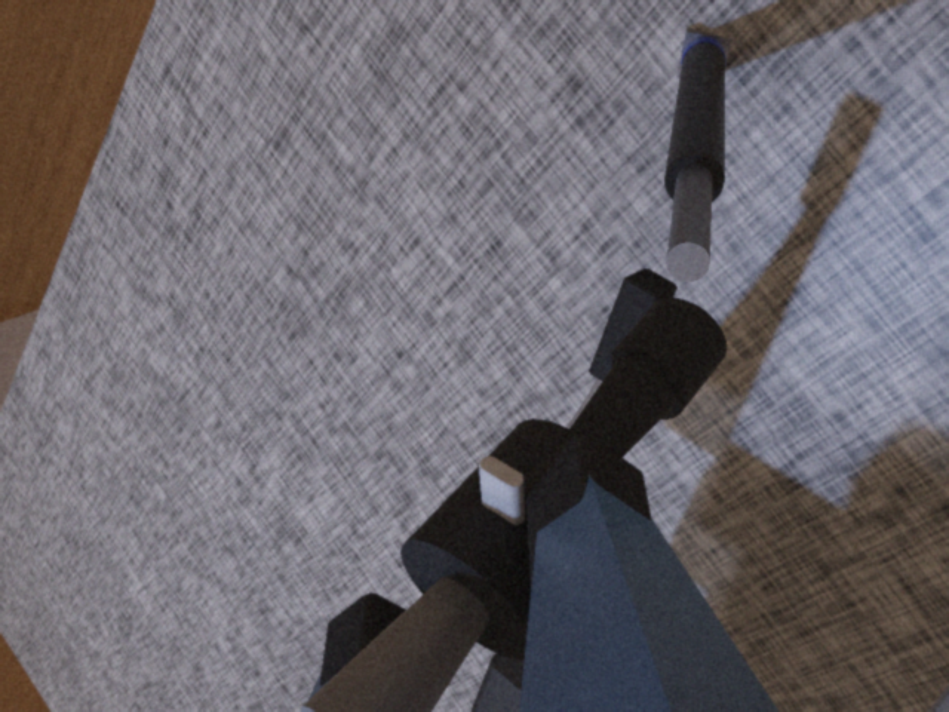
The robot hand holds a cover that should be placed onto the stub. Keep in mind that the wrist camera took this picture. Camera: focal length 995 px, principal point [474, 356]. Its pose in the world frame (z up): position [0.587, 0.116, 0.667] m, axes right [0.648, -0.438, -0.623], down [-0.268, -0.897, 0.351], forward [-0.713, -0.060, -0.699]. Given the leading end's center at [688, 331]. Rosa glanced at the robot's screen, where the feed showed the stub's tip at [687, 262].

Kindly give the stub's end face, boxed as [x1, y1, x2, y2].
[666, 242, 709, 282]

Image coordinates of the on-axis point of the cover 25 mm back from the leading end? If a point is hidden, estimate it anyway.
[588, 451]

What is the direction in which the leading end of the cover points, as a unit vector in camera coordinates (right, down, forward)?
[0.61, -0.62, 0.50]

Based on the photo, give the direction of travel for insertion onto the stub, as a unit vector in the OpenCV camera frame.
[0.21, -0.49, 0.85]

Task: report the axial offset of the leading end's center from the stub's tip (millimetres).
26

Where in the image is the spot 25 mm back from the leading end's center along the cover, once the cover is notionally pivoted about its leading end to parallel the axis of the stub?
[681, 431]

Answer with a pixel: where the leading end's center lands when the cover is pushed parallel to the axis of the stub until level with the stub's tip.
[693, 257]

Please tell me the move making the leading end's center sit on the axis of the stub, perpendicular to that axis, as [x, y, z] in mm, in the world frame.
[-1.1, -0.5, 0.3]

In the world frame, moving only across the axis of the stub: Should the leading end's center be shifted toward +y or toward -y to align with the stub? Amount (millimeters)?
0 mm

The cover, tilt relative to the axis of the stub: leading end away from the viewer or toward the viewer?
Toward

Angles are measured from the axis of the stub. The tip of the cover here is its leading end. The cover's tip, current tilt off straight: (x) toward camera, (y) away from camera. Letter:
x

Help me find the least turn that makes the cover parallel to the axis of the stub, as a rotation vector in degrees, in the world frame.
[3, 30, 9]

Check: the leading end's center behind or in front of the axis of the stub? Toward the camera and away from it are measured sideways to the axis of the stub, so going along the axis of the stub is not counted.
In front

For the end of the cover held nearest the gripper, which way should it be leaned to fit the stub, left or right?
right

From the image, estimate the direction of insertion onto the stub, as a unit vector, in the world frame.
[-0.33, 0.29, -0.90]

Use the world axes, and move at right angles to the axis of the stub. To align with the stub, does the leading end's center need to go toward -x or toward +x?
-x
